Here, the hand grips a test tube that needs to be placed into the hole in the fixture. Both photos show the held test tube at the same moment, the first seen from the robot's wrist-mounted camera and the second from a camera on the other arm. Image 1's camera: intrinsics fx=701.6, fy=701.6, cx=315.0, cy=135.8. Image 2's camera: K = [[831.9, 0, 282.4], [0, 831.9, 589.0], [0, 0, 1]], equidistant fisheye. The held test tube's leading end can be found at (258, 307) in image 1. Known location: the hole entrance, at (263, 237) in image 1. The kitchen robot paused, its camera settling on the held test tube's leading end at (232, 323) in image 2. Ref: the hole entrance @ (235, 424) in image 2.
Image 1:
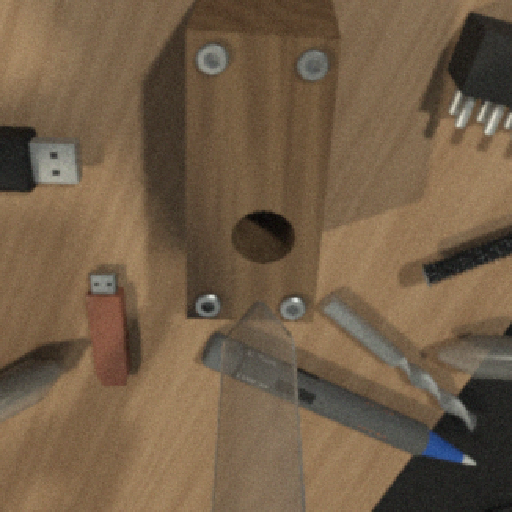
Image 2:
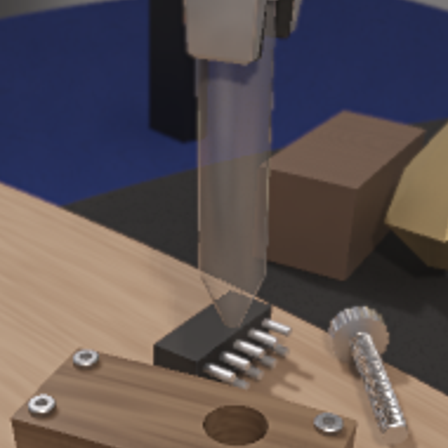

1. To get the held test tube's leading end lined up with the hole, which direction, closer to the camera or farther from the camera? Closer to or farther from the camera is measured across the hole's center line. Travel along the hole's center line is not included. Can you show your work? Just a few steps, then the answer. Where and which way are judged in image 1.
Image 1: tip at (258, 307), hole at (263, 237)
Image 2: tip at (232, 323), hole at (235, 424)
Let g be the gap along the axis, d the offset away from image 1's camera, and s the offset to the right in image 1
s ≈ -0.3 mm
In image 1 it looks 13.8 mm out along the axis: 0.57 g + 0.82 d = 13.8
In image 2 it looks 21.1 mm out along the axis: 0.78 g - 0.22 d + 0.59 s = 21.1
Solving: g = 26.8 mm, d = -1.8 mm
So: farther

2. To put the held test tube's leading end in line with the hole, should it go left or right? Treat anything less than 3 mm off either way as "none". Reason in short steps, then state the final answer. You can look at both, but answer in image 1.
Tip at (258, 307), hole at (263, 237)
Gap along the axis ≈ 26.8 mm
Pushed straight in, it lands at (262, 231)
Its miss has a component of 1.1 px left
Scale that way ≈ 4.3 px/mm
Offset = 1.1 / 4.3 = 0.3 mm
So: none

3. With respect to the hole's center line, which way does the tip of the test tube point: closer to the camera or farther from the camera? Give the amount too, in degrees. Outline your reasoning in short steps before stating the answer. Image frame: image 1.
Tip at (258, 307)
30 mm back along its center line: (258, 425)
If it were straight, that would be at (252, 431)
The difference has a component of 6.0 px closer to the camera
At about 4.47 px/mm, that's 6.0 / 4.47 = 1.3 mm
Its back end leans asin(1.3 / 30) = 2° that way, so its tip points farther from the camera
So: farther, 2°

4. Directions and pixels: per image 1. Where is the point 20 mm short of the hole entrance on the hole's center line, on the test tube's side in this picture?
(261, 292)

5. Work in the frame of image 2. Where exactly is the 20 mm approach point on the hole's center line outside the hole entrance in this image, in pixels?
(239, 351)

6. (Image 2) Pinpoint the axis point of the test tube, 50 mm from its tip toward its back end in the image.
(234, 87)

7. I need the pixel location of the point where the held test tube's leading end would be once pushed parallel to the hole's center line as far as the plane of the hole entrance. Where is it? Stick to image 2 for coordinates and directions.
(228, 423)
